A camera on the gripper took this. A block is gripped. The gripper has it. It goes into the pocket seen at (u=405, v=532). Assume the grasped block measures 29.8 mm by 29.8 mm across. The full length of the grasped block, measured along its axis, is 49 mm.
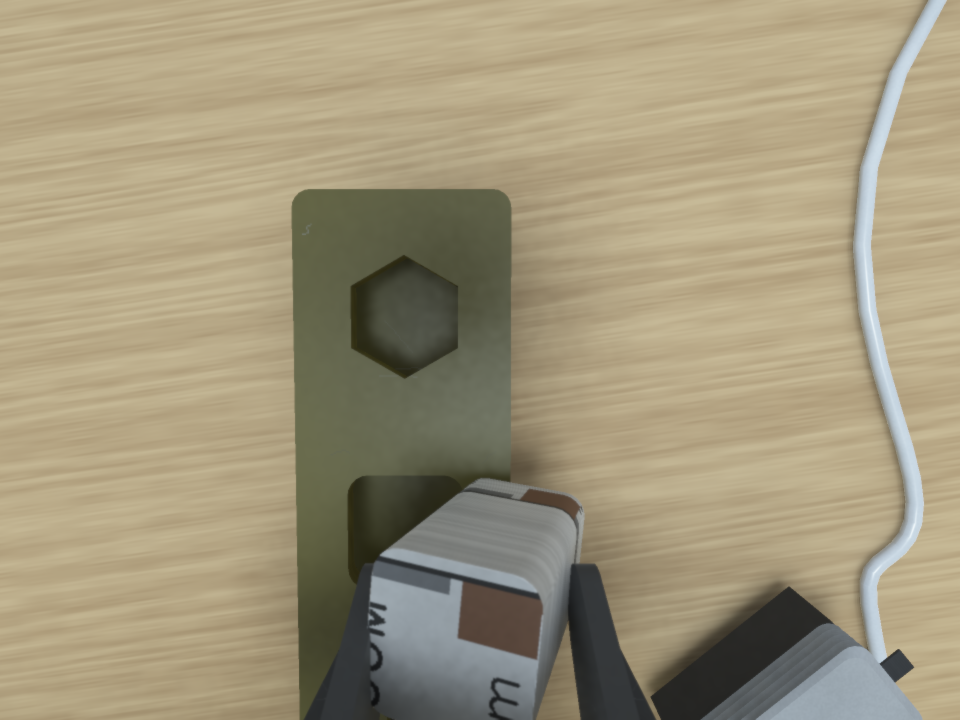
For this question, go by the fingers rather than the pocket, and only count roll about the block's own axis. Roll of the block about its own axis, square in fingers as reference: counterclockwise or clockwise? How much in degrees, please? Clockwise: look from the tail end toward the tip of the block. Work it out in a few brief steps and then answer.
Across its tip, its midline runs from [462, 532] to [580, 557]
Square in the fingers, that would run from [462, 537] to [580, 551]
So it's rolled about 5° clockwise
Answer: Clockwise, 5°
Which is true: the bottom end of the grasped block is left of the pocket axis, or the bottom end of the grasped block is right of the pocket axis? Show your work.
Tip at [519, 544], pocket at [405, 532]
Gap along the axis ≈ 9.7 mm
Pushed straight in, it lands at [517, 530]
Its miss has a component of 110.6 px right
Scale that way ≈ 3.8 px/mm
Offset = 110.6 / 3.8 = 29.1 mm
Answer: Right
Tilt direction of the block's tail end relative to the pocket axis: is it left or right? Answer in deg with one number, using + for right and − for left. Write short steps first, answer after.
Tip at [519, 544]
30 mm back along its center line: [483, 598]
If it were straight, that would be at [530, 602]
The difference has a component of 47.1 px left
At about 5.14 px/mm, that's 47.1 / 5.14 = 9.2 mm
Its tail end leans asin(9.2 / 30) = 18° that way, so its tip points right
Answer: -18
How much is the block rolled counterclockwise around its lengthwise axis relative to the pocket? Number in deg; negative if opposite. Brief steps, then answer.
Across its tip, its midline runs from [462, 532] to [580, 557]
Matched to the pocket, that would run from [462, 537] to [580, 551]
So it's rolled about 5° clockwise
Answer: -5
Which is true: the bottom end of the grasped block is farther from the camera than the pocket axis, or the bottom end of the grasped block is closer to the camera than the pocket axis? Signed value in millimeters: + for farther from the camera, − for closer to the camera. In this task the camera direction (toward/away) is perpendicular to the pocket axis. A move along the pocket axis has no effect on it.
-3.3
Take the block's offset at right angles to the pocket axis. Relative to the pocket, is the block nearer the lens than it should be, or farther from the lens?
Nearer
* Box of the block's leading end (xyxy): [457, 474, 586, 617]
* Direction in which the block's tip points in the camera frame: [0.31, -0.04, 0.95]
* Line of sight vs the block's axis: 25°
